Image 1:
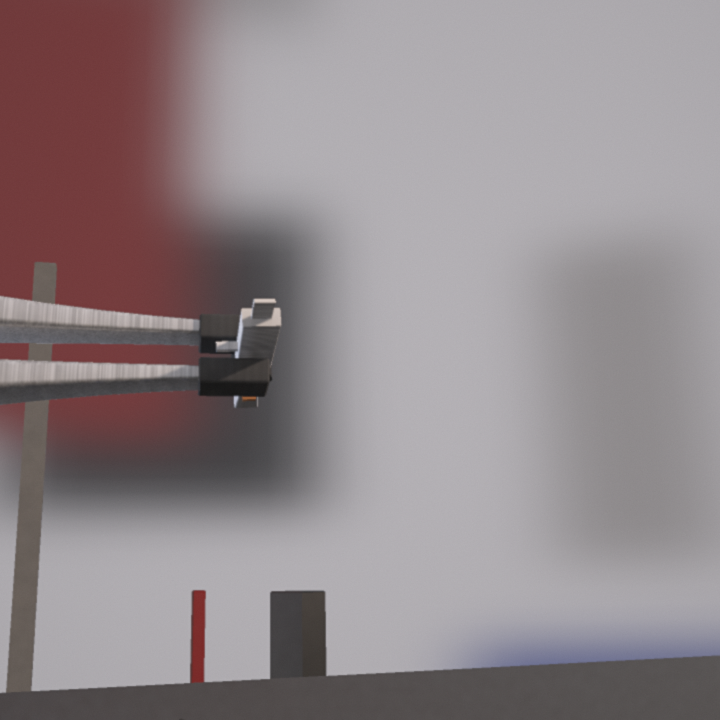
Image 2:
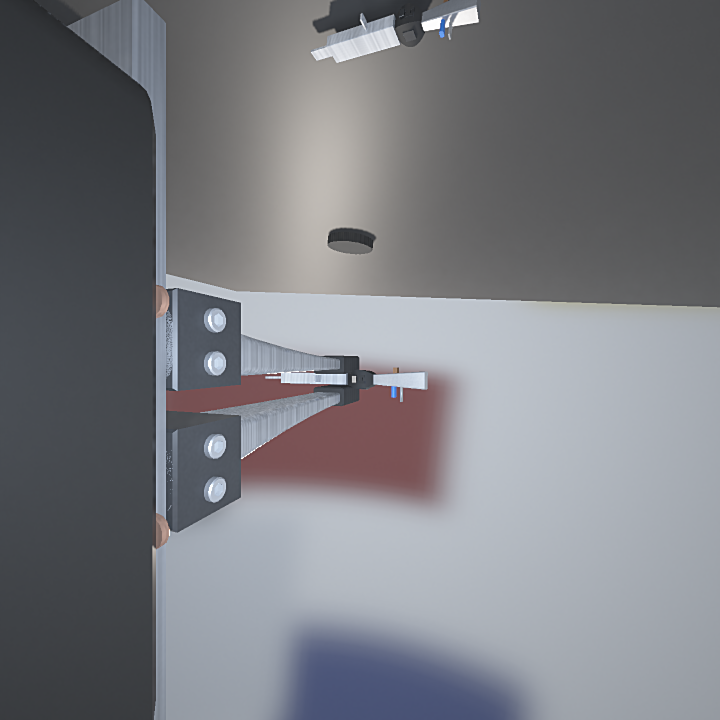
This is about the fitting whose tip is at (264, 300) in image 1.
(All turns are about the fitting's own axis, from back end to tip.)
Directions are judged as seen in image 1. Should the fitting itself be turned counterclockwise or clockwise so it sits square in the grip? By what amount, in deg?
Clockwise, 3°
